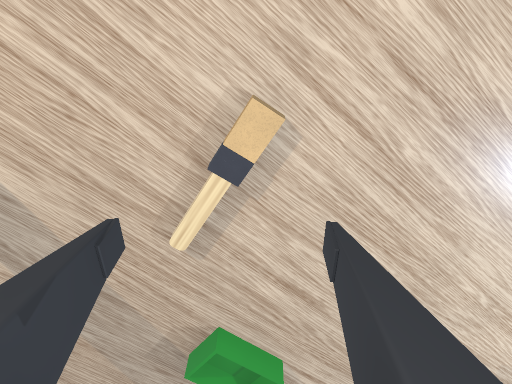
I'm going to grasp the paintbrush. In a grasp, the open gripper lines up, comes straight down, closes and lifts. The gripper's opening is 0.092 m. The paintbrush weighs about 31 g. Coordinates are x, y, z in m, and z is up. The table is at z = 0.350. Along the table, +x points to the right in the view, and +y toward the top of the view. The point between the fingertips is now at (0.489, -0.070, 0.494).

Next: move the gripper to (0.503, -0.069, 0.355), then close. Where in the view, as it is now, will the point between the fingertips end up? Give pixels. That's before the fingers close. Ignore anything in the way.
(258, 134)

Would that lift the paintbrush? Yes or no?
Yes

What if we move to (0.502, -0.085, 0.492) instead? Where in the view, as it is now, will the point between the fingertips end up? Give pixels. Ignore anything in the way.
(251, 258)

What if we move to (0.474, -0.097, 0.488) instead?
(197, 270)

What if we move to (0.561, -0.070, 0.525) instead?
(408, 286)

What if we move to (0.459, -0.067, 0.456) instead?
(175, 188)
